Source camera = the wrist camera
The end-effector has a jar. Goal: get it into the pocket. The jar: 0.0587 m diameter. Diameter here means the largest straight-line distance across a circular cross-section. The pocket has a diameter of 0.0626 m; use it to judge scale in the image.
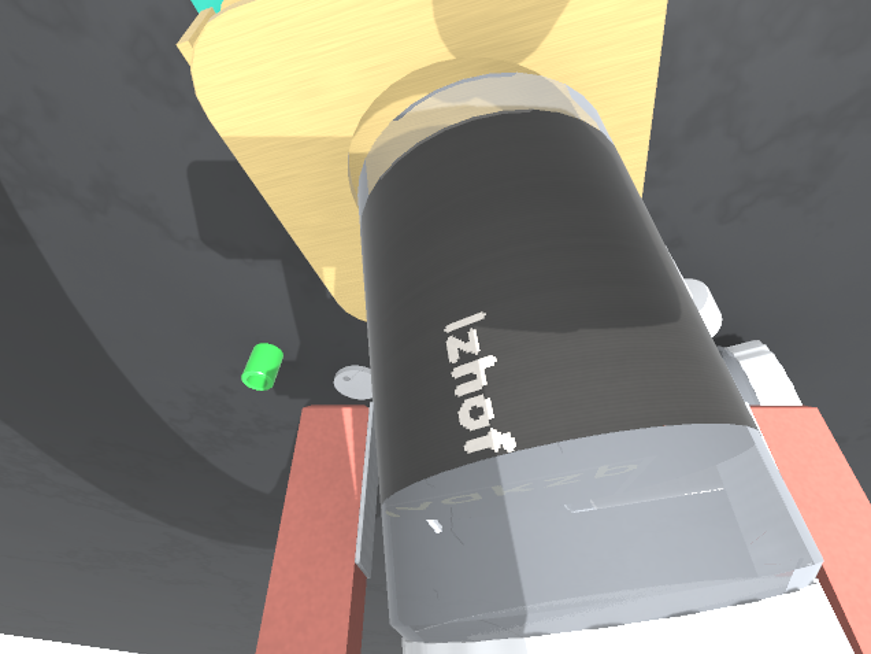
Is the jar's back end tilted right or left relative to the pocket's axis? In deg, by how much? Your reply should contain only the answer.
Right, 7°

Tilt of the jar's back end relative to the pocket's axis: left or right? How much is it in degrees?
Right, 7°

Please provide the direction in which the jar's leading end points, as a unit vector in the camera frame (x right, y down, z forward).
[-0.14, -0.86, 0.49]

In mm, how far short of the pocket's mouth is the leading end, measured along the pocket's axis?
11 mm

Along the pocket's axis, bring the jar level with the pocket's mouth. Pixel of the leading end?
[478, 160]

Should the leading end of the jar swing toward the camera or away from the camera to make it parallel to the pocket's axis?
Away

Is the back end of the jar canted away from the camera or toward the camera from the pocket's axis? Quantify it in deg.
Away, 7°

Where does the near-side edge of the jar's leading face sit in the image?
[476, 79]

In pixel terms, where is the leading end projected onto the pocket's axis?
[468, 210]

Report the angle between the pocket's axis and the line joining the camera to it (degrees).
37°

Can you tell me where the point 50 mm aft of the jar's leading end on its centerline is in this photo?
[532, 379]

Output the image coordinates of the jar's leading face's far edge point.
[484, 258]

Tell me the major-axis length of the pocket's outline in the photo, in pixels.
241 px

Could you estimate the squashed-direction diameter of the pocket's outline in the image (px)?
205 px

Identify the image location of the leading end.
[481, 188]

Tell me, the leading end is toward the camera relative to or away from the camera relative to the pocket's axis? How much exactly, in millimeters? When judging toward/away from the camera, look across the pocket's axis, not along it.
Toward, 6 mm

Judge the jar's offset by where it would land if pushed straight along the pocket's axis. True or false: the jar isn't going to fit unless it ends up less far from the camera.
False

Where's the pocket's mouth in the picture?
[466, 182]
